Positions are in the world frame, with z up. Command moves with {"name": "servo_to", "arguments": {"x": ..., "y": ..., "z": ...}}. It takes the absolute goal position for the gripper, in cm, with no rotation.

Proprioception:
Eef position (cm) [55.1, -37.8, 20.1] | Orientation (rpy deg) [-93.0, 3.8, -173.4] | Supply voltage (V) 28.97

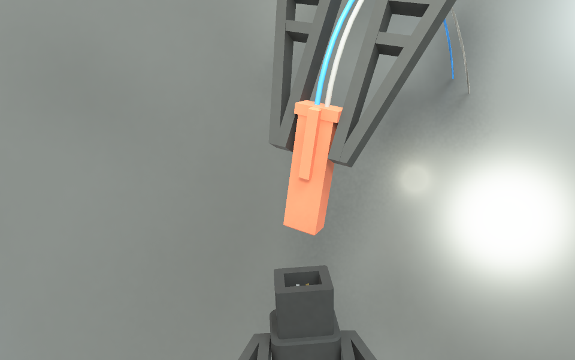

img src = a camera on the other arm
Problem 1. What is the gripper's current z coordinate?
20.1 cm

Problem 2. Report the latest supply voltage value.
28.97 V
